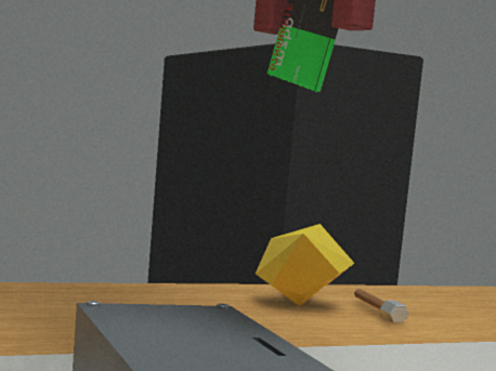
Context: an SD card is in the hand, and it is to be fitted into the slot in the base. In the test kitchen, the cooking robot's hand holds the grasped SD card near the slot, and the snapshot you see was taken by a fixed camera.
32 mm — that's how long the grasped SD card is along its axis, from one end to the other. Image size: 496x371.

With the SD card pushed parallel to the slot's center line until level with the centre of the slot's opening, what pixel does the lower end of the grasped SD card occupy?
[267, 345]

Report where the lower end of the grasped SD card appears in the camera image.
[292, 82]

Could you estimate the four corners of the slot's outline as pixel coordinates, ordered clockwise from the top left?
[251, 337], [259, 337], [286, 355], [278, 355]

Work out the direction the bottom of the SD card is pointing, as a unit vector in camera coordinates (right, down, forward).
[-0.25, 0.93, 0.28]

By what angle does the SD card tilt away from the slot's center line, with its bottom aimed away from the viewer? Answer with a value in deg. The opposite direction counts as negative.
7

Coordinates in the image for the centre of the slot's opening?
[268, 346]

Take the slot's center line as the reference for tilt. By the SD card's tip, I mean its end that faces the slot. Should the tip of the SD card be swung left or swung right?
It should be swung right.

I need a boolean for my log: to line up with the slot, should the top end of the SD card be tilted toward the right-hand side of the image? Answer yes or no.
no

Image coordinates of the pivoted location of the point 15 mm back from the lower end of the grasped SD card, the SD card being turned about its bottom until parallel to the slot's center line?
[297, 35]

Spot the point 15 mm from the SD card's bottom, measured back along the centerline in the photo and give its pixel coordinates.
[306, 36]

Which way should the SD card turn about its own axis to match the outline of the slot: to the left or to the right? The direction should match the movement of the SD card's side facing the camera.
left
